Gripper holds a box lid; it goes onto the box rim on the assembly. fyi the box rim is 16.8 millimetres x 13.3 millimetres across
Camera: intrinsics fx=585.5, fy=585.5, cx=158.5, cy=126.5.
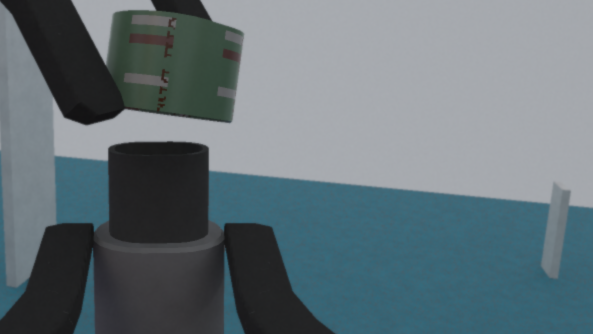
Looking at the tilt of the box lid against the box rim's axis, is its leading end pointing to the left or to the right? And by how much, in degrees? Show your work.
Leading end at (167, 114)
10 mm back along its center line: (176, 47)
If it were straight, that would be at (167, 46)
The difference has a component of 9.3 px to the right
At about 6.85 px/mm, that's 9.3 / 6.85 = 1.4 mm
Its rear end leans asin(1.4 / 10) = 8° that way, so its leading end points to the left
Final answer: 8 degrees left
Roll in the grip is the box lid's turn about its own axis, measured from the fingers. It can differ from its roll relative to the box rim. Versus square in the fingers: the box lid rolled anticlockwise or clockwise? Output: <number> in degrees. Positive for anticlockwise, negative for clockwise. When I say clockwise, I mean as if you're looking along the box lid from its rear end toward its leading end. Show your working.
Across its leading end, its midline runs from (113, 107) to (212, 121)
Square in the fingers, that would run from (120, 108) to (205, 120)
So it's rolled about 8° clockwise
Final answer: -8
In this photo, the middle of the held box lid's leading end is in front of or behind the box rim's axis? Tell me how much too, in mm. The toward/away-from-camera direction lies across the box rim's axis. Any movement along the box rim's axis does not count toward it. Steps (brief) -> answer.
Leading end at (167, 114), box rim at (158, 148)
Gap along the axis ≈ 6.9 mm
Pushed straight on, it lands at (167, 160)
Its miss has a component of 12.7 px toward the viewer
Scale that way ≈ 1.2 px/mm
Offset = 12.7 / 1.2 = 10.6 mm
Final answer: 10.6 mm in front
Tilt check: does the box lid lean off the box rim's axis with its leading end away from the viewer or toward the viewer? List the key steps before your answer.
If it were straight, the box lid would be seen about 83° from end-on
It's seen about 90° from end-on
Its rear end leans 90 - 83 = 7° away from the viewer, so its leading end points toward the viewer
Final answer: Toward
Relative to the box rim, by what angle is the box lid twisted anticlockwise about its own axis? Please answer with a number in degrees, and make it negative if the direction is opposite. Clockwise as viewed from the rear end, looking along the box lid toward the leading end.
+40
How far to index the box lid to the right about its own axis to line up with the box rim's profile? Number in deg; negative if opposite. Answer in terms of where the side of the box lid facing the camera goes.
-40
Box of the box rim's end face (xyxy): [108, 141, 209, 155]
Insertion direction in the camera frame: [0.00, 0.99, 0.14]
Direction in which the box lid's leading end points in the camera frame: [-0.13, 0.99, 0.02]
